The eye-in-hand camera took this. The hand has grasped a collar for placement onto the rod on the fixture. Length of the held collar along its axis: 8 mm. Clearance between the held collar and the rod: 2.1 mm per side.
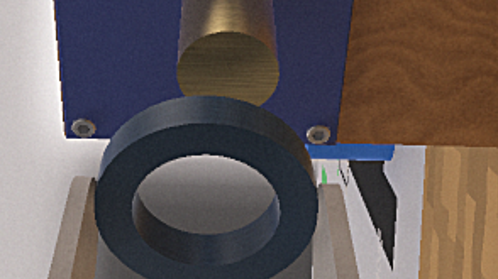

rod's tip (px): (227, 74)
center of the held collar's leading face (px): (206, 181)
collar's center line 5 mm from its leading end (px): (205, 201)
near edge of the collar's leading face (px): (206, 94)
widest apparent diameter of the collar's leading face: 214 px
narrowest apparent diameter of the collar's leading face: 164 px
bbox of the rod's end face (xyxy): [177, 31, 279, 114]
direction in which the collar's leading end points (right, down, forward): [0.03, -0.49, 0.87]
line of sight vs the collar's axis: 41°
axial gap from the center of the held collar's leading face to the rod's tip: 28.3 mm
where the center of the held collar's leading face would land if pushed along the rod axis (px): (208, 86)
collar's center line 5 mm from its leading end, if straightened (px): (205, 202)
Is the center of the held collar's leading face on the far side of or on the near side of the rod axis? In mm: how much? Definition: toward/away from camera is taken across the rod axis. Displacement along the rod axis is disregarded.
3.2 mm to the far side
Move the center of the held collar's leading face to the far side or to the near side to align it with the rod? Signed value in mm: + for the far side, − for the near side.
-3.2
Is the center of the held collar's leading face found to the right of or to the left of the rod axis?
left
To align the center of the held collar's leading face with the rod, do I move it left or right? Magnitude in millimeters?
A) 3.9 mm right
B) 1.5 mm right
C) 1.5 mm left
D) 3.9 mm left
A
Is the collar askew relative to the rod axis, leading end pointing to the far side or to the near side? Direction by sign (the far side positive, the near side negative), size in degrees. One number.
1
